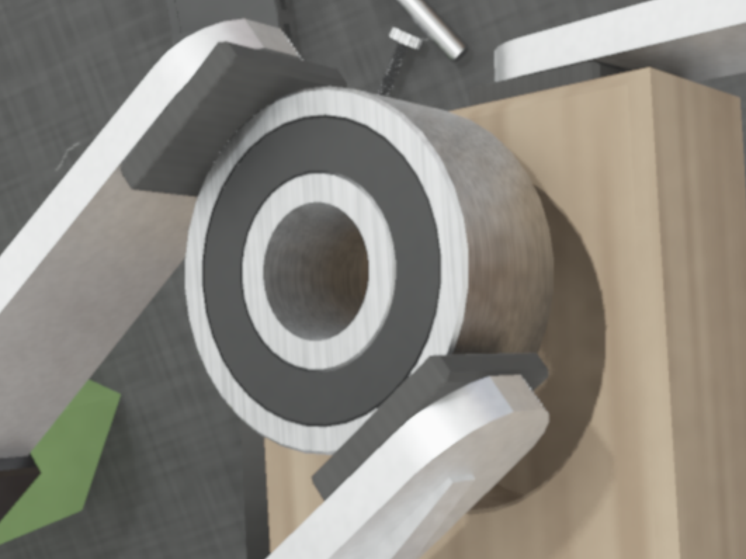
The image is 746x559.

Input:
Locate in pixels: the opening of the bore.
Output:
(460, 339)
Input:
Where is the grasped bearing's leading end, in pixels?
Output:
(410, 277)
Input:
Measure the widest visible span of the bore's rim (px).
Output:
340 px
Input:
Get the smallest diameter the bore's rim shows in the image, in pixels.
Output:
266 px
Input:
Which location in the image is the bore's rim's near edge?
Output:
(603, 348)
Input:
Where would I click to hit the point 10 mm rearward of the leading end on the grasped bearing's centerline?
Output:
(335, 272)
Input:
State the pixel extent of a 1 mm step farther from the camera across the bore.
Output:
8.9
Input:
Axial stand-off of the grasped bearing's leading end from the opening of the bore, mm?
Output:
3 mm
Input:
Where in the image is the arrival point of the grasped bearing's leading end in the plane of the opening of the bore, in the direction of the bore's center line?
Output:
(436, 279)
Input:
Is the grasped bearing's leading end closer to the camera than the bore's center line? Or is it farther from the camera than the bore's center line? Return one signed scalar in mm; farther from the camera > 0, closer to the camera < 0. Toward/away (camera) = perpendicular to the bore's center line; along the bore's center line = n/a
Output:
3
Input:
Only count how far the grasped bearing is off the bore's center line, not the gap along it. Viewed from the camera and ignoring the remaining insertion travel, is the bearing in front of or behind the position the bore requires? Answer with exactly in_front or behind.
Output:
behind
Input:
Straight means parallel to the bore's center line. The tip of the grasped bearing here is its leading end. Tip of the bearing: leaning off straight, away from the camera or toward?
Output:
Away
